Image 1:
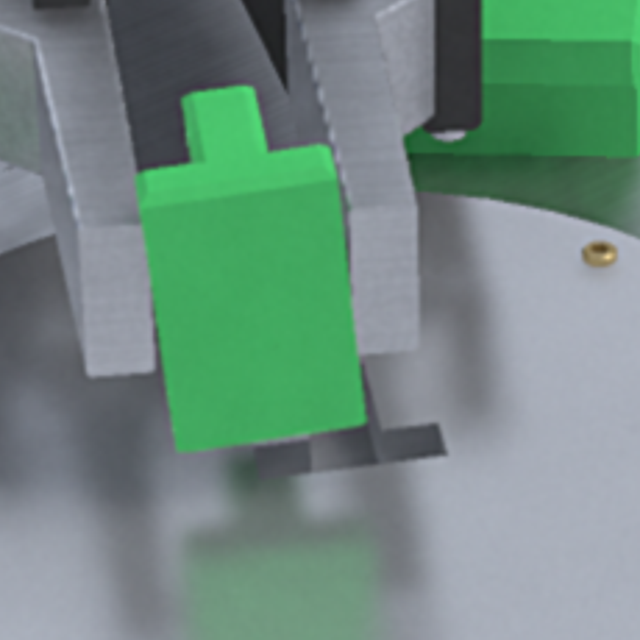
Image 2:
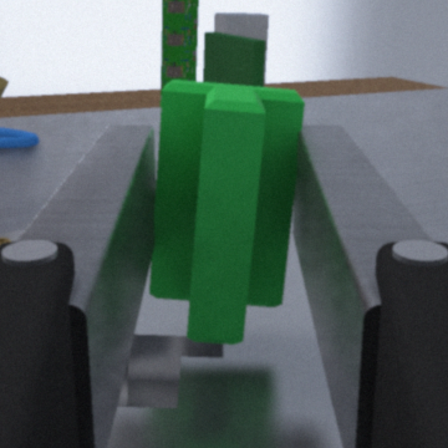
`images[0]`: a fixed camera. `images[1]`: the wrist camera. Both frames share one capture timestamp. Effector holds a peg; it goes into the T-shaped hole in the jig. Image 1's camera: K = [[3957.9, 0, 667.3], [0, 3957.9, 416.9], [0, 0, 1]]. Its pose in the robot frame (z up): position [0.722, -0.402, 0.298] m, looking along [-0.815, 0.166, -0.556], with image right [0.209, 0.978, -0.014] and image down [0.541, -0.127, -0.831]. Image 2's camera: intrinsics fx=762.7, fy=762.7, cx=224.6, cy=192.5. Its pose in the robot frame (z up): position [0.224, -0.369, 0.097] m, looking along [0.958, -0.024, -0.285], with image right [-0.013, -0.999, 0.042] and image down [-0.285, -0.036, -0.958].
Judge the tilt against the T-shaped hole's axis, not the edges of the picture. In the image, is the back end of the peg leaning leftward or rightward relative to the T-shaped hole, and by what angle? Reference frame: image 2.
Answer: Rightward, 3°
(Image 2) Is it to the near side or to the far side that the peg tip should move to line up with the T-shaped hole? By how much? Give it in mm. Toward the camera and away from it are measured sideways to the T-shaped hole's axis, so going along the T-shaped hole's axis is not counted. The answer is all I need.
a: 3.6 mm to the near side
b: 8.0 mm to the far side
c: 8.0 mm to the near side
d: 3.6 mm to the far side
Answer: a
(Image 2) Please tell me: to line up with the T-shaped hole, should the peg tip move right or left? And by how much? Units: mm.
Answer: 9.5 mm left
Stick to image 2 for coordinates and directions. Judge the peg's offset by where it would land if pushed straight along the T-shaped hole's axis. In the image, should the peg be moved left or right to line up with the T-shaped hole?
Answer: Left
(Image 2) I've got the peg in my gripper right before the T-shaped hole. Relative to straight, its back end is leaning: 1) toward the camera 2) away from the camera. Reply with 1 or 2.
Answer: 2
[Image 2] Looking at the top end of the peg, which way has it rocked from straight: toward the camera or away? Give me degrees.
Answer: Away from the camera, 2°
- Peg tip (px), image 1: (261, 391)
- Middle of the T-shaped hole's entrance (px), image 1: (341, 416)
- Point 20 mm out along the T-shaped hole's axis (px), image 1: (330, 273)
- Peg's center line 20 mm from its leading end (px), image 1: (242, 249)
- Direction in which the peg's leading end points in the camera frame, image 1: [0.05, 0.81, 0.59]
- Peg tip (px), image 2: (214, 316)
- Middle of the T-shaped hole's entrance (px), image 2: (152, 368)
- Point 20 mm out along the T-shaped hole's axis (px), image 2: (154, 247)
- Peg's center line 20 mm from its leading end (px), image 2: (225, 194)
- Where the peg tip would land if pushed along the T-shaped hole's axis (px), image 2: (213, 357)
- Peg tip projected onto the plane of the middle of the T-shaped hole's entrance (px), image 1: (266, 444)
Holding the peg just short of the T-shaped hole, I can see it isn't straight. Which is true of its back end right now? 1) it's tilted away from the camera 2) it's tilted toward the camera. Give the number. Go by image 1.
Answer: 2
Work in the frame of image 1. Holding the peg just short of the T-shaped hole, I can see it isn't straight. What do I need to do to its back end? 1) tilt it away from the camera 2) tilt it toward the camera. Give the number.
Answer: 1
